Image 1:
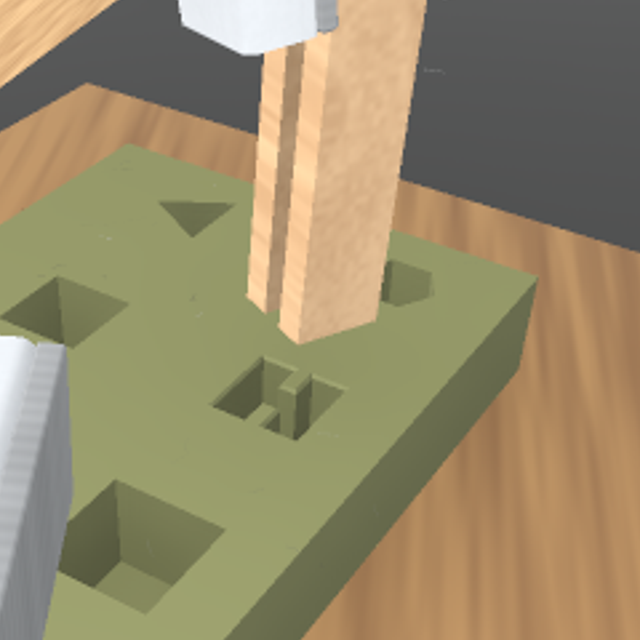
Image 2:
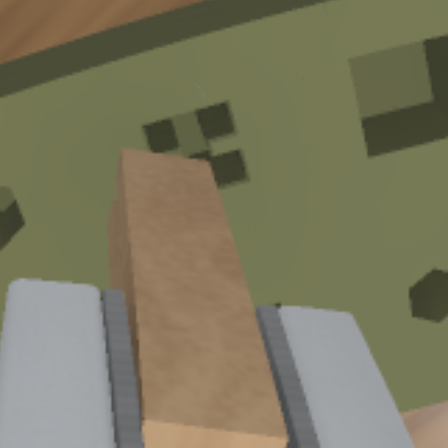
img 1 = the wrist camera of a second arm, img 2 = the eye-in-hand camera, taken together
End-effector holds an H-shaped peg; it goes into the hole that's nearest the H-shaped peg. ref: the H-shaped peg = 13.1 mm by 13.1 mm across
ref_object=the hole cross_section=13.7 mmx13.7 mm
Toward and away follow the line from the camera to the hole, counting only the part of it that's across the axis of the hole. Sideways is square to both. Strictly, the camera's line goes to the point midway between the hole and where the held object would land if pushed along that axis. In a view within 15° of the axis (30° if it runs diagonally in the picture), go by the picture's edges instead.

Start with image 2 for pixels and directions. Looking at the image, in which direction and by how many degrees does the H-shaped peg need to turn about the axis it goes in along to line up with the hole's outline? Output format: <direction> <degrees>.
counterclockwise 26

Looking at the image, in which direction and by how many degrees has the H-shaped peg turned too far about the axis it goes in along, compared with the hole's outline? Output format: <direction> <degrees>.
clockwise 26

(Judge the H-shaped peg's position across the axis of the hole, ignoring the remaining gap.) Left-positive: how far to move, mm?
-7.4 mm

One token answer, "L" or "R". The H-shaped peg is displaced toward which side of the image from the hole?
L

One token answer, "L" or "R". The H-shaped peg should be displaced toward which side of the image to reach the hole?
R

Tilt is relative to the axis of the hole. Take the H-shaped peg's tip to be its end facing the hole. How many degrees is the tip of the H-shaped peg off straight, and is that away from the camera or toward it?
2°, away from the camera

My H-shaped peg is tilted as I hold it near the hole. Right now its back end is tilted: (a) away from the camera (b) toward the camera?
b
